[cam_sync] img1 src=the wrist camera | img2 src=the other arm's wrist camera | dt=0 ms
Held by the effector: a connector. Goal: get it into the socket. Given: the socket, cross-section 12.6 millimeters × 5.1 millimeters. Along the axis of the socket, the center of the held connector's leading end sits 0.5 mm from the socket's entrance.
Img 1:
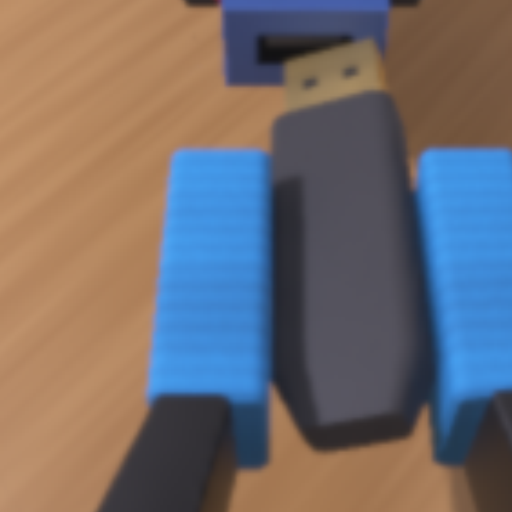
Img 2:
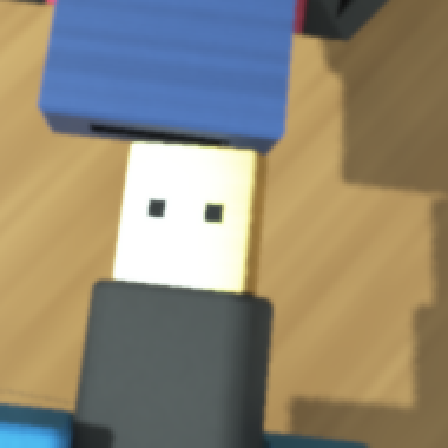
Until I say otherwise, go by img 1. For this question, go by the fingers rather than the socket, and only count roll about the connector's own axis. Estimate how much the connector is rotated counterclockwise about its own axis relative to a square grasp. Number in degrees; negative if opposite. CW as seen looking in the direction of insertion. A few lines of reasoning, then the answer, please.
Across its leading end, its midline runs from (290, 73) to (378, 49)
Square in the fingers, that would run from (287, 61) to (380, 61)
So it's rolled about 20° counterclockwise
So: 20

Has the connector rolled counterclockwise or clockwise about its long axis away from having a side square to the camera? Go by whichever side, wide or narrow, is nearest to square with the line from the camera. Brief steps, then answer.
Across its leading end, its midline runs from (290, 73) to (378, 49)
Square to the camera, that would run from (287, 64) to (380, 58)
So it's rolled about 15° counterclockwise
So: counterclockwise

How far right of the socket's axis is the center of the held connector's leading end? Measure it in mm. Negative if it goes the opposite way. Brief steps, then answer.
Leading end at (333, 61), socket at (304, 50)
Gap along the axis ≈ 0.5 mm
Pushed straight in, it lands at (333, 59)
Its miss has a component of 28.7 px right
Scale that way ≈ 7.77 px/mm
Offset = 28.7 / 7.77 = 3.7 mm
So: 3.7

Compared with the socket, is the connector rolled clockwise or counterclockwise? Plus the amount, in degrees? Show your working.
Across its leading end, its midline runs from (290, 73) to (378, 49)
Matched to the socket, that would run from (287, 61) to (380, 61)
So it's rolled about 20° counterclockwise
So: counterclockwise, 20 degrees
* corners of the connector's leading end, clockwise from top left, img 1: (284, 61), (373, 36), (383, 61), (296, 85)
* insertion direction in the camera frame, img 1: [0.00, -0.69, 0.72]
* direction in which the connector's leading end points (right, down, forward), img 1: [0.00, -0.69, 0.72]
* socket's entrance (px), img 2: (159, 136)
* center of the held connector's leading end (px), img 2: (199, 148)
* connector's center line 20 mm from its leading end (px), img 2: (173, 389)
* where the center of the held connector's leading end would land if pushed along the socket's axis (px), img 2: (200, 143)
